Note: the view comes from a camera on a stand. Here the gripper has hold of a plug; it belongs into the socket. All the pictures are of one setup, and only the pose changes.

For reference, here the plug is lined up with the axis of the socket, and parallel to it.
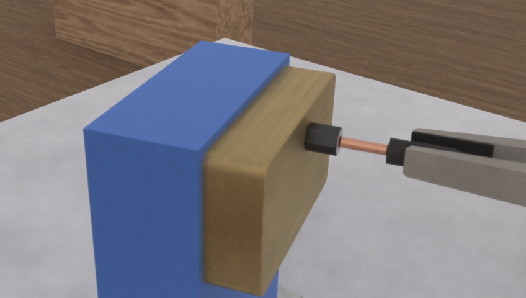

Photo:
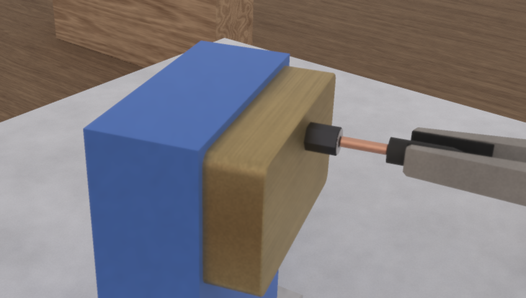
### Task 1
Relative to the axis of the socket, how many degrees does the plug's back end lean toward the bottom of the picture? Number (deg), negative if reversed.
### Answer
0
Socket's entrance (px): (339, 141)

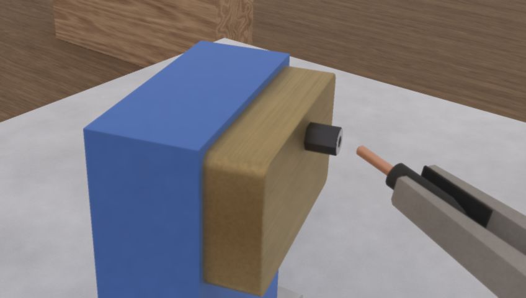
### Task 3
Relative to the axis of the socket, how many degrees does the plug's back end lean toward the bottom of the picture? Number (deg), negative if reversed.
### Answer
21
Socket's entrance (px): (339, 141)

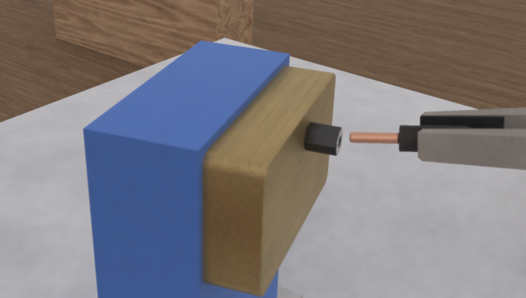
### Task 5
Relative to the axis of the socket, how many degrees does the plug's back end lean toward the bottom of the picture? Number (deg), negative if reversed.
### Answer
-9
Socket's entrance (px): (339, 141)

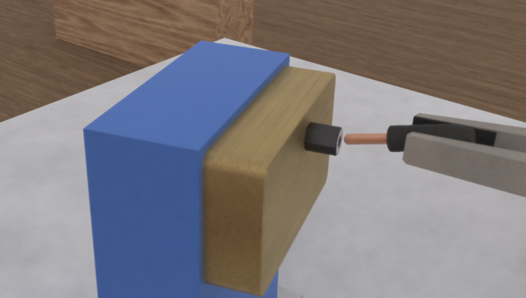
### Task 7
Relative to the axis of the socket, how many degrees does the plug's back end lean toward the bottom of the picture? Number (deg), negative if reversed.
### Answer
-10
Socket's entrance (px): (339, 141)

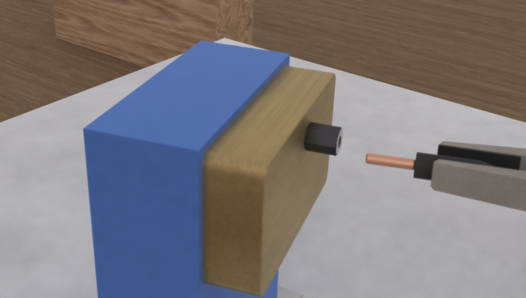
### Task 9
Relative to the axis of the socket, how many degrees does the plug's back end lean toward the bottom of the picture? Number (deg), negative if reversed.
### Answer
-3
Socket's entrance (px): (339, 141)
